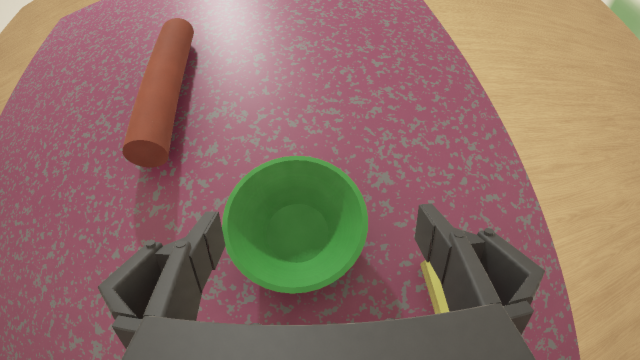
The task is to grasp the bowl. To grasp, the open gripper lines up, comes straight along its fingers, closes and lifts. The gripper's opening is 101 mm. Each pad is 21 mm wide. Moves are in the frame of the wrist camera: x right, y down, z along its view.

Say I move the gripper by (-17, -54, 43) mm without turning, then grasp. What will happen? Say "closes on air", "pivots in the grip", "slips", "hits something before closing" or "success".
closes on air
